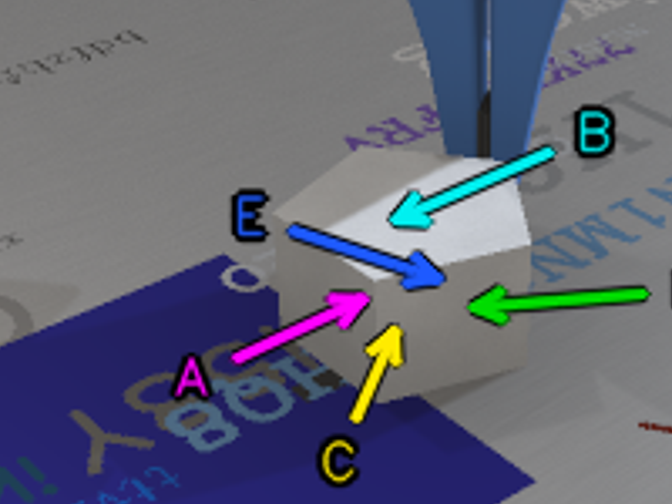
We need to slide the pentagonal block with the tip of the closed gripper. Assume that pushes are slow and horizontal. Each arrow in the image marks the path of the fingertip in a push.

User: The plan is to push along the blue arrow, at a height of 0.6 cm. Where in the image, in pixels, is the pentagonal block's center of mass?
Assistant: (411, 267)

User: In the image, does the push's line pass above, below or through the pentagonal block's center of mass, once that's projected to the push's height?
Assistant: Above it

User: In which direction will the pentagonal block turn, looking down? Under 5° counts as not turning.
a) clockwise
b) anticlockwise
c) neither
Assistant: a
